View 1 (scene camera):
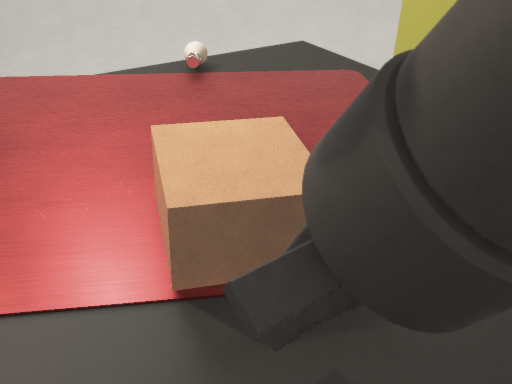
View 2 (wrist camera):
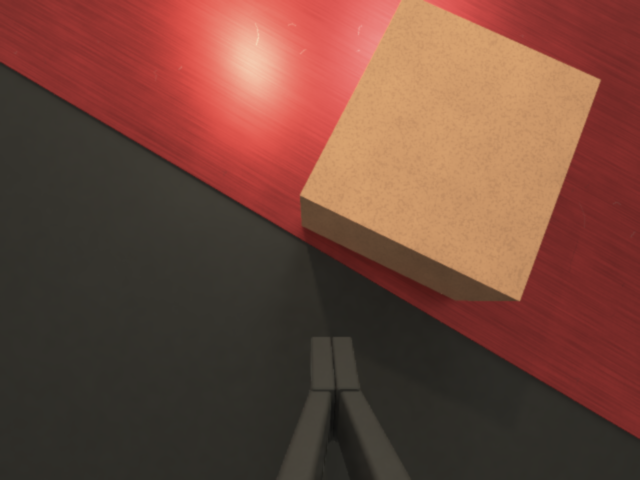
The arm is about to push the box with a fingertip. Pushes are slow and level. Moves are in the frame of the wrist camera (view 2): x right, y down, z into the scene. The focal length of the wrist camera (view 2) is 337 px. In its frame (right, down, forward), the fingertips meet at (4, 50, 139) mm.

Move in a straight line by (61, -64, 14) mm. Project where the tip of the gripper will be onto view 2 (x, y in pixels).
(463, 209)

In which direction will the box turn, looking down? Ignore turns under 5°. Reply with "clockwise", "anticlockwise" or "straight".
anticlockwise
